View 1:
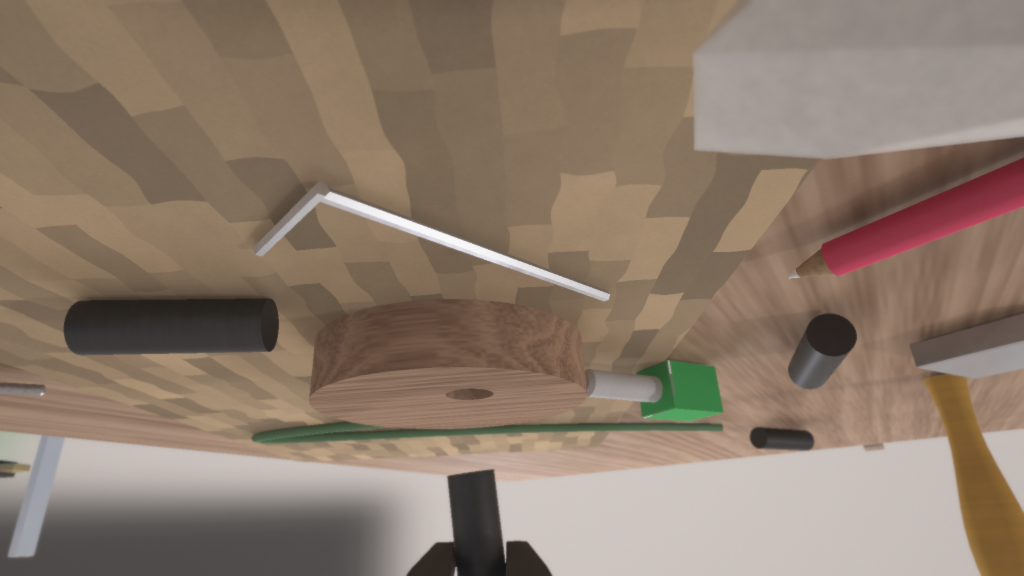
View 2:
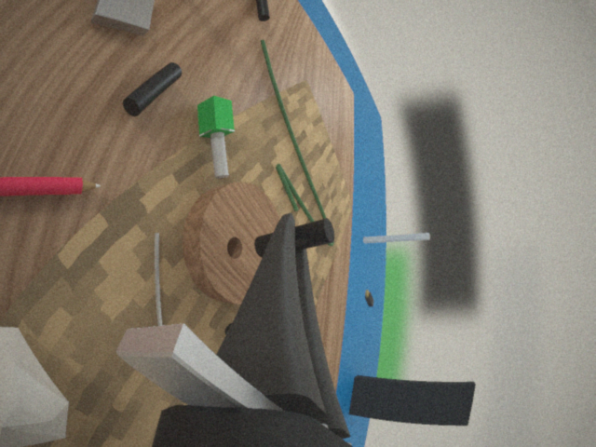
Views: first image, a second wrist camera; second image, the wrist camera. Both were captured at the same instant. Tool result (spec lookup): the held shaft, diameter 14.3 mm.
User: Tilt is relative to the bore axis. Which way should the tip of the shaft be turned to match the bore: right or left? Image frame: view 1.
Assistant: Right

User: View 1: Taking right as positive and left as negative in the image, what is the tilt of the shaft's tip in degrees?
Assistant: -6°

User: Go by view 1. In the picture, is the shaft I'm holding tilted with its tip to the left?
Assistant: Yes

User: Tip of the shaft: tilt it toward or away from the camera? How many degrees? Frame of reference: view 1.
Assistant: Away, 8°
